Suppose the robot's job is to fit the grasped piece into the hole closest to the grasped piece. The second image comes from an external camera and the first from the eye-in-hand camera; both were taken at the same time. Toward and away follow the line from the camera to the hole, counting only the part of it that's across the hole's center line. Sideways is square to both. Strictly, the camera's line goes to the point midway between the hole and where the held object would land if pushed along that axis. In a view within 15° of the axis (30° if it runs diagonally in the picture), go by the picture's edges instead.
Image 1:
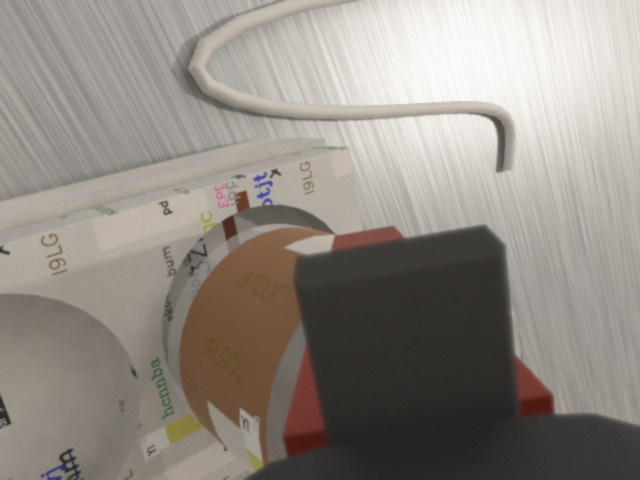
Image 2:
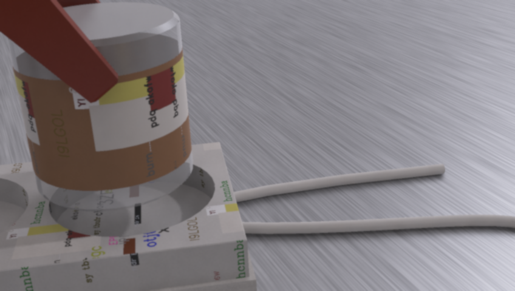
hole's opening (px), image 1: [269, 314]
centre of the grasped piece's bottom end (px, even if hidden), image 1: [269, 329]
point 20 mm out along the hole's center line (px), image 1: [305, 332]
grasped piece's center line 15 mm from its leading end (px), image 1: [296, 344]
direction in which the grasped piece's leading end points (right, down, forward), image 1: [-0.58, -0.15, 0.80]
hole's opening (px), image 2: [133, 193]
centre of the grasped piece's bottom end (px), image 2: [116, 175]
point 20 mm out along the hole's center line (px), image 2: [127, 150]
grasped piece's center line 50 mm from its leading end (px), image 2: [100, 60]
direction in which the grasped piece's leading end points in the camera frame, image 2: [0.04, 0.91, 0.41]
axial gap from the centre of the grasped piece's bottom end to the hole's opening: 0.0090 m
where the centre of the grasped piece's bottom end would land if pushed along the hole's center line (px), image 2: [119, 194]
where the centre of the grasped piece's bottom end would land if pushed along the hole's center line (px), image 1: [254, 321]
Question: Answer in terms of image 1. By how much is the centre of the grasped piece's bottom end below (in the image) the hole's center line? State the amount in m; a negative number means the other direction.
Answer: 0.0041
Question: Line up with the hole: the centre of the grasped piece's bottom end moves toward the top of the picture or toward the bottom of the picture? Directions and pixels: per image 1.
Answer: up
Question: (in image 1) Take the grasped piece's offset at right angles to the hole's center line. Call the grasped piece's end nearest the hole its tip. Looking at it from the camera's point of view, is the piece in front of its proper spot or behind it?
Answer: front
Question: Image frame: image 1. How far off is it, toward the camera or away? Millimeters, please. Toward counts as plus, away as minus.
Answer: +3.9 mm
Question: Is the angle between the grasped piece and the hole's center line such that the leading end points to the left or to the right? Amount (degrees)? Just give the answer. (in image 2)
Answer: 0 degrees
